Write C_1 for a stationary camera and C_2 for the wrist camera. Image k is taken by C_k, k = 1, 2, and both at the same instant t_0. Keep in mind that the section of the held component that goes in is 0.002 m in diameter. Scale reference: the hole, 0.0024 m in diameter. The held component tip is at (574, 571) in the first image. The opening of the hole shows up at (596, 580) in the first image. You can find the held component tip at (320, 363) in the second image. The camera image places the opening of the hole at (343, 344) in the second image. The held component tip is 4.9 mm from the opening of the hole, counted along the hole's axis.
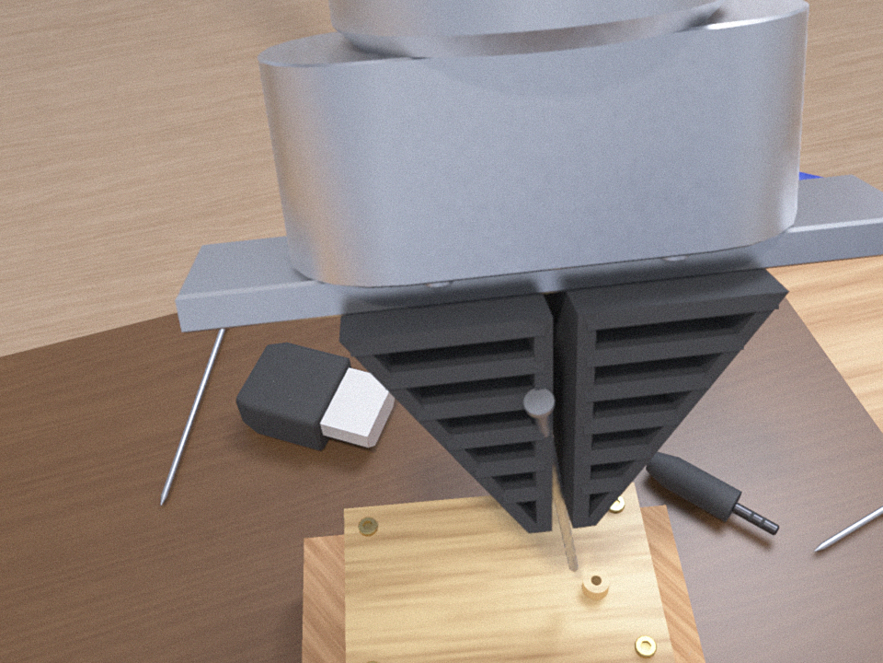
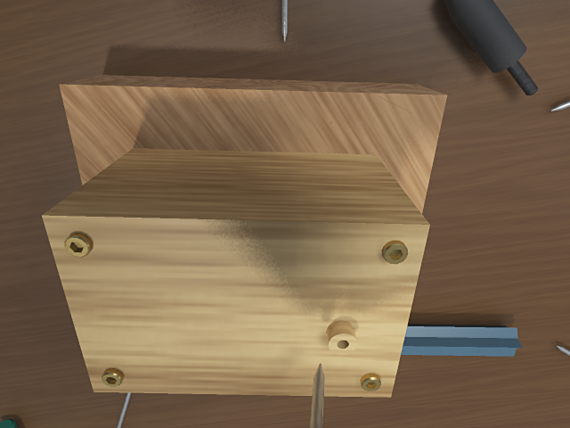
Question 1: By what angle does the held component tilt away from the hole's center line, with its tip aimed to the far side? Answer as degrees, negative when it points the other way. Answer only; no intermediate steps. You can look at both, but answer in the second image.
-5
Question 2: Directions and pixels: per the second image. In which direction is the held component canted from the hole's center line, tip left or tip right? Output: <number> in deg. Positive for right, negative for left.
9
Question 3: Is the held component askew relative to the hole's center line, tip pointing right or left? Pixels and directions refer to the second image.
Right
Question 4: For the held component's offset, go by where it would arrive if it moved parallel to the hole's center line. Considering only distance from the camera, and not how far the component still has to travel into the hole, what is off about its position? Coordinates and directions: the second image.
It is too close to the camera
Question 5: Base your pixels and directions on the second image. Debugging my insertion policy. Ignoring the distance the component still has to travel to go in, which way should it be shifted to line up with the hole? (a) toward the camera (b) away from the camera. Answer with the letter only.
b
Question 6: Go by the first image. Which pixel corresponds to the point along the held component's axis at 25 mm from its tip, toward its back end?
(565, 527)
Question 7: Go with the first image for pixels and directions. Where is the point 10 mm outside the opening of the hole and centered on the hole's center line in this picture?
(599, 559)
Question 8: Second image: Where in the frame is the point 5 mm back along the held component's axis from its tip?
(318, 388)
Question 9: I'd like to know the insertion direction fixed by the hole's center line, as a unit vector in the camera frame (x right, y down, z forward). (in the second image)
[0.00, -0.44, 0.90]
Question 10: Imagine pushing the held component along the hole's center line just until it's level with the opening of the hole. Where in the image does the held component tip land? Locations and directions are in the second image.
(318, 343)
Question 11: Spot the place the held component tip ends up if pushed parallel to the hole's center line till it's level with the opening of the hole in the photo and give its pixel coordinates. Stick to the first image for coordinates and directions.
(573, 582)
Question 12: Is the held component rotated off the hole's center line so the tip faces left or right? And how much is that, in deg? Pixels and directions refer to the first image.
6° right
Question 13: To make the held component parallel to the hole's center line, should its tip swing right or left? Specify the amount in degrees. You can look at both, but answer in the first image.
6° left
